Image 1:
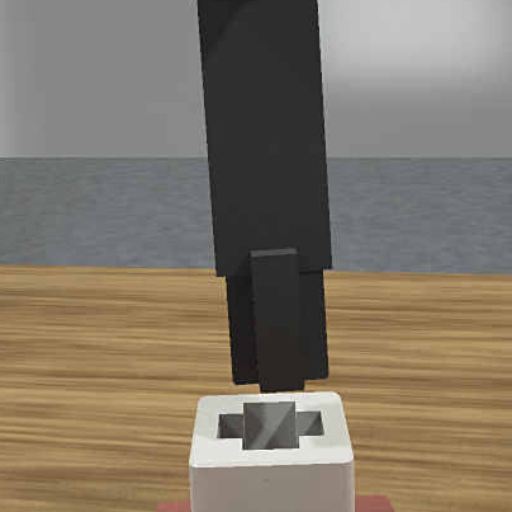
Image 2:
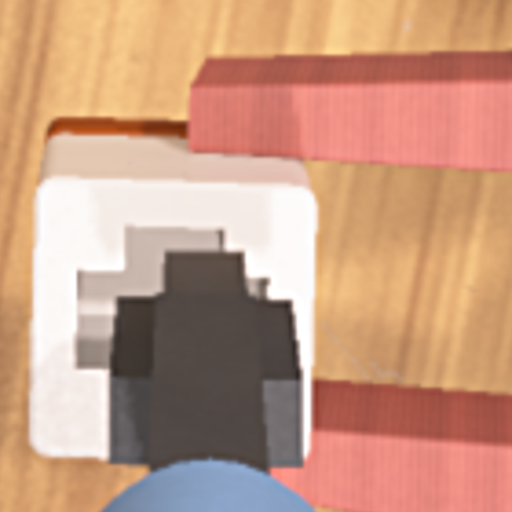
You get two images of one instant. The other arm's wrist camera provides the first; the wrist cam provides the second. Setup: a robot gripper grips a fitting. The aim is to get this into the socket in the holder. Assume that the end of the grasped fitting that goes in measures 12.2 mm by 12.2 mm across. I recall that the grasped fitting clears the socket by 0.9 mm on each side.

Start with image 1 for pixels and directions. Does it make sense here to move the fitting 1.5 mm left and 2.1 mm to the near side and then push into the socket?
No. That move goes the wrong way. Shift the fitting 1.5 mm left and 2.1 mm to the far side. Then push it straight in.
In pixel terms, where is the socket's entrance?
x=270, y=424
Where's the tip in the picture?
x=280, y=374
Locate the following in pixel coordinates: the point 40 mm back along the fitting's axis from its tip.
x=260, y=65
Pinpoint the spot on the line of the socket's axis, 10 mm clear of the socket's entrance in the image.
x=267, y=352
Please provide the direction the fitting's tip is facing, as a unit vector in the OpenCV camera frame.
[0.06, 0.99, 0.10]
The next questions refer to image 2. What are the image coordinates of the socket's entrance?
x=172, y=322
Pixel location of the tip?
x=204, y=334
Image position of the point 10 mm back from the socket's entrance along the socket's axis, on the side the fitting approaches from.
x=174, y=364
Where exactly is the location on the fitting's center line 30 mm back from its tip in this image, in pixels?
x=207, y=501
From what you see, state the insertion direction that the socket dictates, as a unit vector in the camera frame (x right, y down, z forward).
[0.04, -0.01, 1.00]
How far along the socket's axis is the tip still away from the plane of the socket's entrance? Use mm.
7.8 mm
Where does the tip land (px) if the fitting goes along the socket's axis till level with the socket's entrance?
x=201, y=303
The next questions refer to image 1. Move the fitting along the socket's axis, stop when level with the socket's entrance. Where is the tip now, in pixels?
x=281, y=431
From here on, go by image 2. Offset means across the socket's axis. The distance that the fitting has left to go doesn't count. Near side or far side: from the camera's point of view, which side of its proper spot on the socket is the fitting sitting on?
Near side
